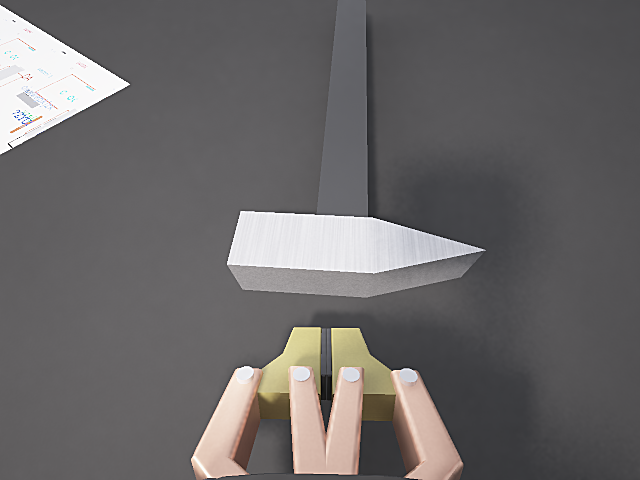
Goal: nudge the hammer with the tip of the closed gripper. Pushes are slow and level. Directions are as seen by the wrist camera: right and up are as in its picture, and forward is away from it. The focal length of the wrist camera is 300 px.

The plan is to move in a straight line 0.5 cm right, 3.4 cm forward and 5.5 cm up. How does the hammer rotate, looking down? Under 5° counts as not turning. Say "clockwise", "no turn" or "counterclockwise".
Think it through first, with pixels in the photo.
The push goes from (326, 339) to (335, 193).
In the photo, it goes mostly up.
The center of mass is at (334, 225).
The push's line passes through the center of mass.
Pushing up, through the center of mass, slides it with almost no turn.
Answer: no turn
